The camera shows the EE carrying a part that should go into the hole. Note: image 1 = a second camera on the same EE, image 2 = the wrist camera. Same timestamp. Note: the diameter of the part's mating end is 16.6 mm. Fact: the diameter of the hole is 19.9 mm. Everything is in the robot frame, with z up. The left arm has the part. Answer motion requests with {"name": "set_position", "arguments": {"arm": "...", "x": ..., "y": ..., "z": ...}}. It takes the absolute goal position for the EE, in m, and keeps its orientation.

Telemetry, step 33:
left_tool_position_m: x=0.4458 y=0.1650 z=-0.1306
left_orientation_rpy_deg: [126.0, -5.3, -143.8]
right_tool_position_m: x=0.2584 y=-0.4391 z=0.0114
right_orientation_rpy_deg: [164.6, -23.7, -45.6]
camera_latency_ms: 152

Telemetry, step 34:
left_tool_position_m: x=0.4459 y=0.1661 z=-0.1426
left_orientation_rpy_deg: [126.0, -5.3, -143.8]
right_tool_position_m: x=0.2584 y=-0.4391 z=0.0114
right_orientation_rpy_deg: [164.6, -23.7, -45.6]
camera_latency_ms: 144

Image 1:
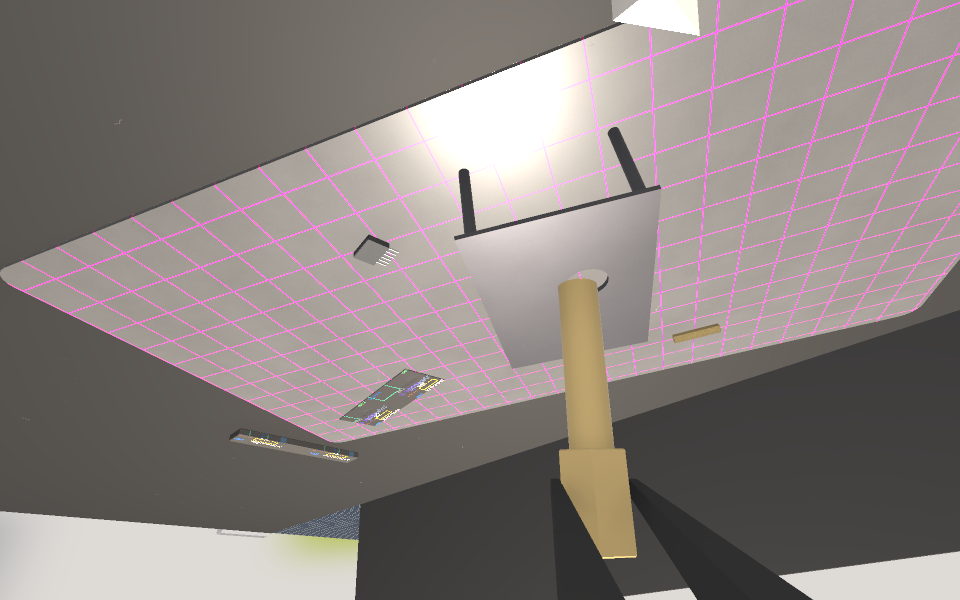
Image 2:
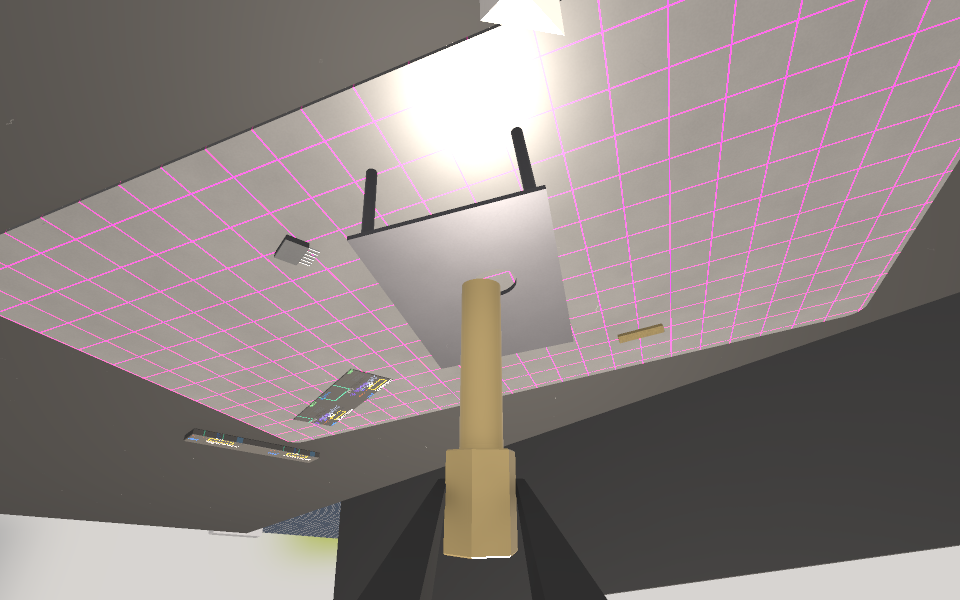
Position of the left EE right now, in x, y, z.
x=0.4459 y=0.1661 z=-0.1426
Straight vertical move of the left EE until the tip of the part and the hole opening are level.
{"name": "set_position", "arguments": {"arm": "left", "x": 0.4459, "y": 0.1661, "z": -0.1490}}
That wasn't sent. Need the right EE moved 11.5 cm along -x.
{"name": "set_position", "arguments": {"arm": "right", "x": 0.1434, "y": -0.4391, "z": 0.0114}}
